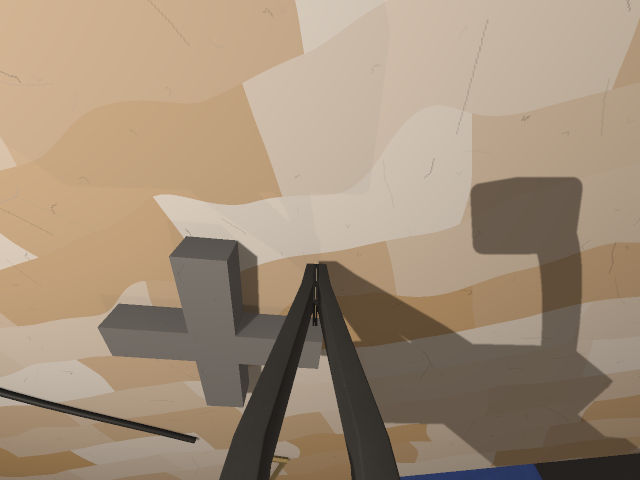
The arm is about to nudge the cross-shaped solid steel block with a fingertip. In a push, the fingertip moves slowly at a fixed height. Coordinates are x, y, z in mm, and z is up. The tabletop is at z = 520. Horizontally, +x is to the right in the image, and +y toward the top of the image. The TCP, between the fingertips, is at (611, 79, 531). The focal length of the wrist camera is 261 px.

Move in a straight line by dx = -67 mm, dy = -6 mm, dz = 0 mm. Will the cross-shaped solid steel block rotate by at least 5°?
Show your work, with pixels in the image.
The push goes from (316, 277) to (203, 284).
In the image, it goes mostly left.
The center of mass is at (219, 336).
The push's line passes above the center of mass.
Pushing left, above the center of mass, turns it counterclockwise.
Answer: Yes
